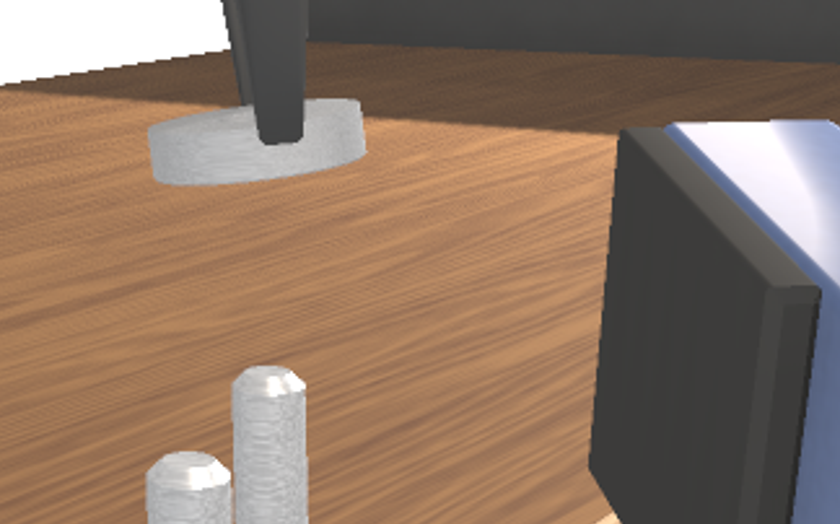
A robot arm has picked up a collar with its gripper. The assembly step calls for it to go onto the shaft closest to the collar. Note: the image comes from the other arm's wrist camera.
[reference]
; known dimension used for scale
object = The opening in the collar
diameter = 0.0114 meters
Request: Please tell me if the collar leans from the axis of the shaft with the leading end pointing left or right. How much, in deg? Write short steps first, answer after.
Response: Leading end at (259, 166)
10 mm back along its center line: (250, 98)
If it were straight, that would be at (257, 98)
The difference has a component of 7.6 px left
At about 6.93 px/mm, that's 7.6 / 6.93 = 1.1 mm
Its rear end leans asin(1.1 / 10) = 6° that way, so its leading end points right
=> 6° right
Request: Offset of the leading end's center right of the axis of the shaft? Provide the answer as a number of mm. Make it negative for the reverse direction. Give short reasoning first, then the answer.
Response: Leading end at (259, 166), shaft at (267, 371)
Gap along the axis ≈ 31.1 mm
Pushed straight on, it lands at (264, 374)
Its miss has a component of 3.6 px left
Scale that way ≈ 6.83 px/mm
Offset = 3.6 / 6.83 = 0.5 mm
=> -0.5
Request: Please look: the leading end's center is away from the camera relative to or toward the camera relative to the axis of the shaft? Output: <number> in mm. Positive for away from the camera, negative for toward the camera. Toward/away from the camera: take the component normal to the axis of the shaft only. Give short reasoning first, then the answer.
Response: Leading end at (259, 166), shaft at (267, 371)
Gap along the axis ≈ 31.1 mm
Pushed straight on, it lands at (264, 374)
Its miss has a component of 2.9 px toward the camera
Scale that way ≈ 1.82 px/mm
Offset = 2.9 / 1.82 = 1.6 mm
=> -1.6
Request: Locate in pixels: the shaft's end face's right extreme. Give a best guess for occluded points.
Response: (290, 371)
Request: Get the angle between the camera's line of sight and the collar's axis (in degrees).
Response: 82
